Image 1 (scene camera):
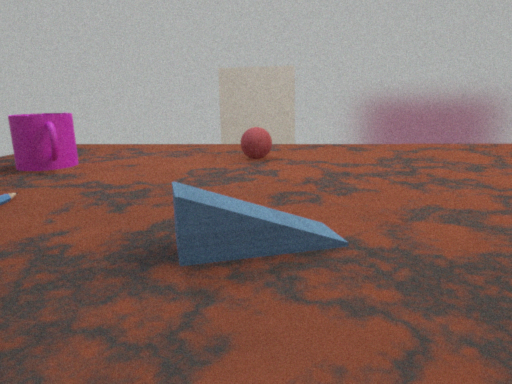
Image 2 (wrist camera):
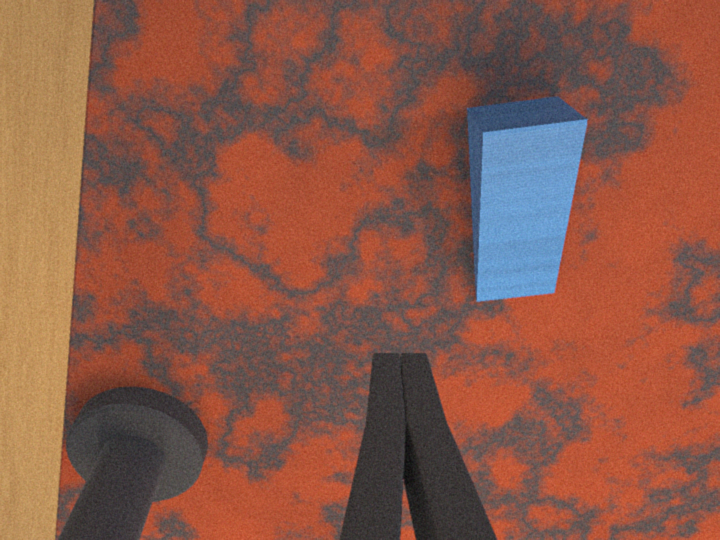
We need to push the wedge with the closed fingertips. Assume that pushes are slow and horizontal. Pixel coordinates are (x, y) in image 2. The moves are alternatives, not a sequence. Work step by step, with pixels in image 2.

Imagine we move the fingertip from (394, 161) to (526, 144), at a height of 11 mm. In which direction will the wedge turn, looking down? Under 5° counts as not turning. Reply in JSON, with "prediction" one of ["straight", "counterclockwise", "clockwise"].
Center of mass: (519, 187)
Looking along the push, its line passes 21 mm left of the center of mass.
Pushing on the left turns it clockwise.
Answer: {"prediction": "clockwise"}

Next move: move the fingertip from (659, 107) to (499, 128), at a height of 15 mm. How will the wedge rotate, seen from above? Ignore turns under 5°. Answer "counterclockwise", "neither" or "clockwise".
Center of mass: (519, 187)
Looking along the push, its line passes 33 mm right of the center of mass.
Pushing on the right turns it counterclockwise.
Answer: counterclockwise
